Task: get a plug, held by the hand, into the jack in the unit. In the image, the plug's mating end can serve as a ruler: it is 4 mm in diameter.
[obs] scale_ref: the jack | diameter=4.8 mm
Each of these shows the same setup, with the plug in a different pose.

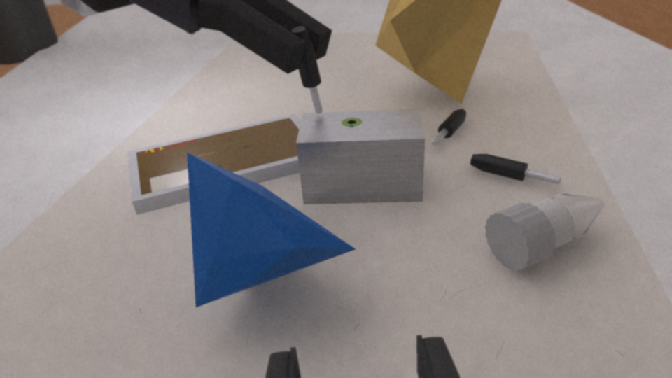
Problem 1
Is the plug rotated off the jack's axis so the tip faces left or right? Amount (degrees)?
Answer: Right, 7°
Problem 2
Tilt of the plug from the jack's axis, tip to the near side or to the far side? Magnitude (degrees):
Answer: Far side, 9°
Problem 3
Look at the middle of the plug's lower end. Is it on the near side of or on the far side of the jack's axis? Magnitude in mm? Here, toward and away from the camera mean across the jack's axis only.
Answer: Far side, 11.1 mm
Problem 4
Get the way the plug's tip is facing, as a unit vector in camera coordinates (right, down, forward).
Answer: [0.19, 0.73, 0.66]

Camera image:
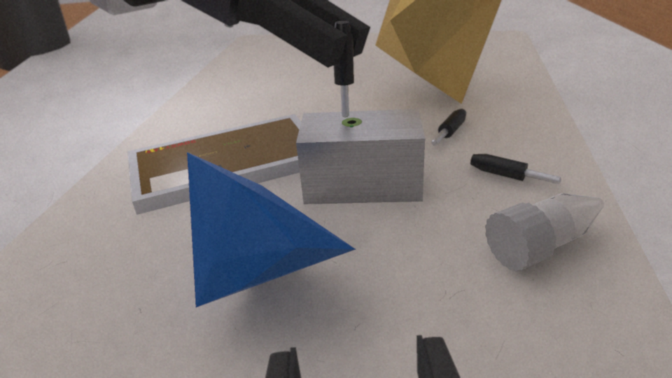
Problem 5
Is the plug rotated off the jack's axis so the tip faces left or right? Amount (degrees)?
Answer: Left, 1°
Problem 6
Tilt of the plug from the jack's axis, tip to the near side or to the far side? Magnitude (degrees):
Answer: Near side, 3°
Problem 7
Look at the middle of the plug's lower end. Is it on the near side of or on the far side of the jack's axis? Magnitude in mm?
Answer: Far side, 1.5 mm
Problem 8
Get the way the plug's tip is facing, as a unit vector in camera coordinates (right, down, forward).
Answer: [0.04, 0.87, 0.50]

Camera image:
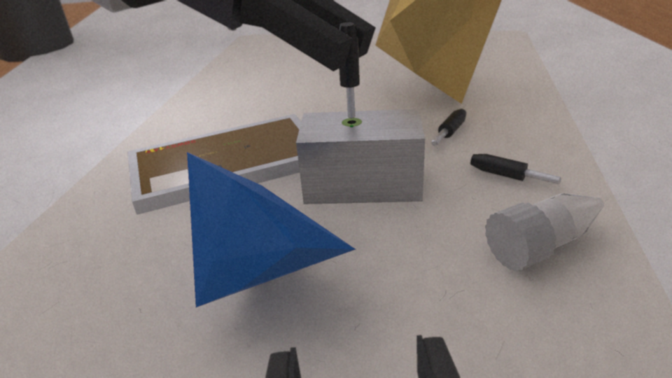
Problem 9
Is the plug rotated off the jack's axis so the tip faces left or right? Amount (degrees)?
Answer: 0°
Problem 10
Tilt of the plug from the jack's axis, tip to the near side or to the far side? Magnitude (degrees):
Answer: 0°
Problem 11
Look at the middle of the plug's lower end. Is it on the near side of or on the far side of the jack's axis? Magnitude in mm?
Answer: 0.0 mm
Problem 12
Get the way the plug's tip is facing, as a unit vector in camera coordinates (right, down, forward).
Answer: [0.06, 0.84, 0.55]

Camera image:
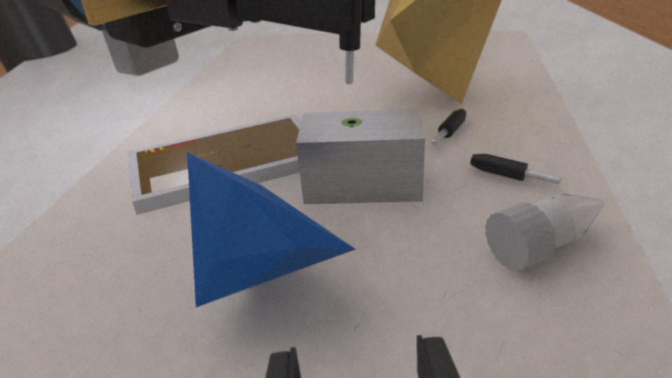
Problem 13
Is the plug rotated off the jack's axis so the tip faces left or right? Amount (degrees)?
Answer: Left, 4°
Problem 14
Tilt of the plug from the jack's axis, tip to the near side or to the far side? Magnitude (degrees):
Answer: Far side, 3°
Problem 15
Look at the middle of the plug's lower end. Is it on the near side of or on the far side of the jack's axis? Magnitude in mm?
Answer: Near side, 3.0 mm
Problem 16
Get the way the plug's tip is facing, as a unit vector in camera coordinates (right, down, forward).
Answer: [0.00, 0.80, 0.59]

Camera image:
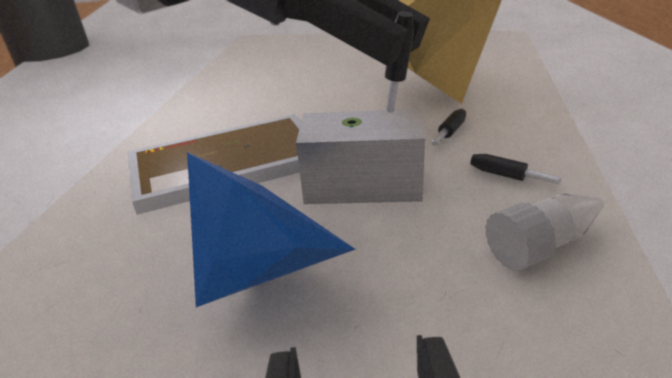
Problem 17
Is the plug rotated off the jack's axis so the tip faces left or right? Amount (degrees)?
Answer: Left, 8°
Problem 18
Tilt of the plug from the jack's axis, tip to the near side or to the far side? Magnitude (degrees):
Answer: Far side, 5°
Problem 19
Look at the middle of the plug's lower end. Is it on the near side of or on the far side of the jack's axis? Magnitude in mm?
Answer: Near side, 11.2 mm
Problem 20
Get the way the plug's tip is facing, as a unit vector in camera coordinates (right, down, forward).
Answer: [-0.07, 0.78, 0.62]

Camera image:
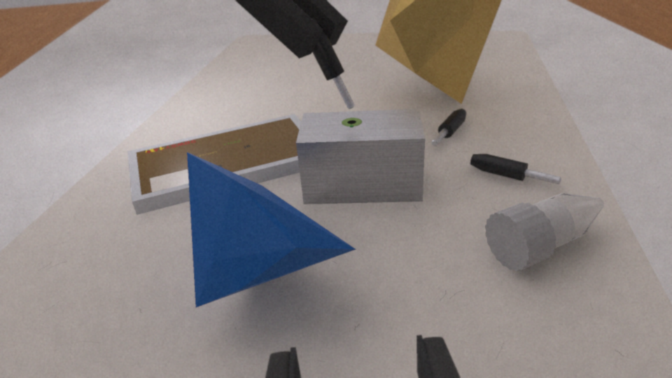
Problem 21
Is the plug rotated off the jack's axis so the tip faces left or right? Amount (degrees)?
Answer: Right, 23°
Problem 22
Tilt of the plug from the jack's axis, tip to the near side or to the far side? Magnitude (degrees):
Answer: Near side, 10°
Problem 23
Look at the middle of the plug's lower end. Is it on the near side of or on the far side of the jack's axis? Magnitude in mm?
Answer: Near side, 1.6 mm
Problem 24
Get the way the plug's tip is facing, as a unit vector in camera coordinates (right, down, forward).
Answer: [0.45, 0.82, 0.35]

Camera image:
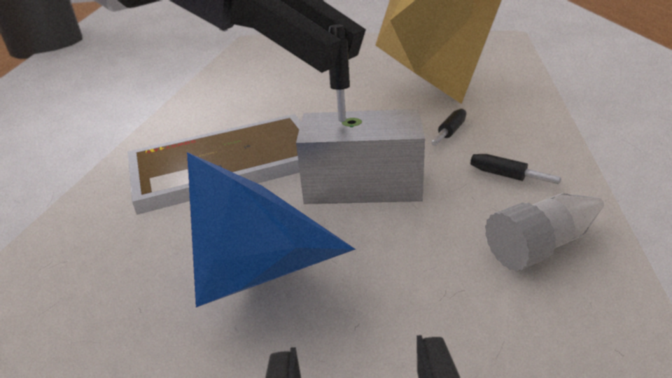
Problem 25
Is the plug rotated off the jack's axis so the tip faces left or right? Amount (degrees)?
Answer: 0°
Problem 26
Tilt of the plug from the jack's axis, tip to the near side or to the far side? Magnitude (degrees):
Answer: Near side, 4°
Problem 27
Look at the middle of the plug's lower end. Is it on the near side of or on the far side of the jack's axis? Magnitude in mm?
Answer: Near side, 2.5 mm
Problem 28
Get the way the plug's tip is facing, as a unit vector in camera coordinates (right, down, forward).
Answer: [0.07, 0.87, 0.49]

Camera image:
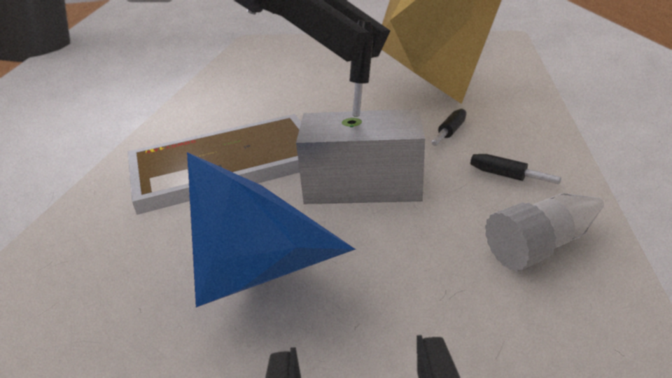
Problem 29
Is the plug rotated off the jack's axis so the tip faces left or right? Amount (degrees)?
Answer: Left, 8°
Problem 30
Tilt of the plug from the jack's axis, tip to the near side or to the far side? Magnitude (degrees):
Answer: Near side, 10°
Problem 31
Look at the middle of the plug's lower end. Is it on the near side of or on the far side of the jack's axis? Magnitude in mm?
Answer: Far side, 1.7 mm
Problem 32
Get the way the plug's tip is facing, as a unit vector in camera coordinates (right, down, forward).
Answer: [-0.07, 0.91, 0.40]
